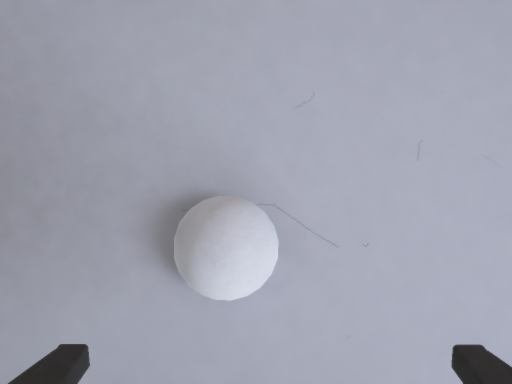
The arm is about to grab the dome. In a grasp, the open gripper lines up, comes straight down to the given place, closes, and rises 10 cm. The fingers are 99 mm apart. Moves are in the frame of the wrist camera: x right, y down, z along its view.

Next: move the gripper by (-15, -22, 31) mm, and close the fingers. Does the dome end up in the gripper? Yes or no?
No

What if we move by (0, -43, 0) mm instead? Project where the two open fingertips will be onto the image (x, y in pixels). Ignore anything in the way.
(89, 199) and (451, 196)

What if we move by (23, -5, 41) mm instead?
(192, 300) and (465, 300)

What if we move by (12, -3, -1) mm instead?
(131, 344) and (497, 345)

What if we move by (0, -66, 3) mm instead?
(94, 120) and (446, 116)
